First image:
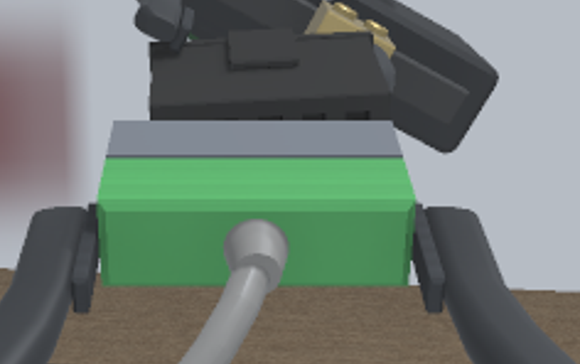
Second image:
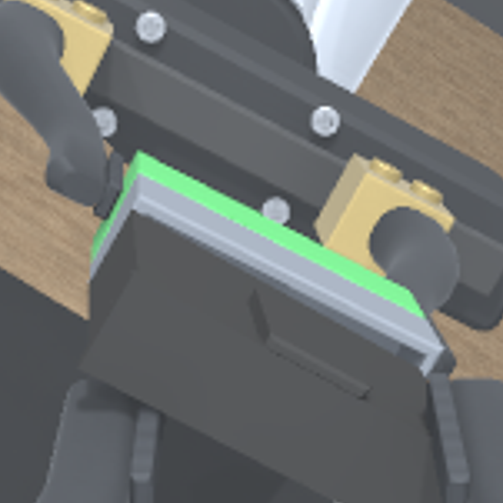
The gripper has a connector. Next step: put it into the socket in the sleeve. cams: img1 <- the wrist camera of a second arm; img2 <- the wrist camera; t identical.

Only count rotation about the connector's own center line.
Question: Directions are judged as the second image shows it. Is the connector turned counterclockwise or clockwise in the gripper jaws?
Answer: clockwise

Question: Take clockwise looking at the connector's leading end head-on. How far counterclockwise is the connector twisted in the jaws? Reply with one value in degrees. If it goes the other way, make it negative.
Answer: 31

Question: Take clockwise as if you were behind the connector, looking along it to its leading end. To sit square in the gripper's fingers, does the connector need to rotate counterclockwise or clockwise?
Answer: counterclockwise

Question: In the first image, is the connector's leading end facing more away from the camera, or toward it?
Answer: toward

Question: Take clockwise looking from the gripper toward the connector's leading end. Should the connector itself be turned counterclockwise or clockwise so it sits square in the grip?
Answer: counterclockwise
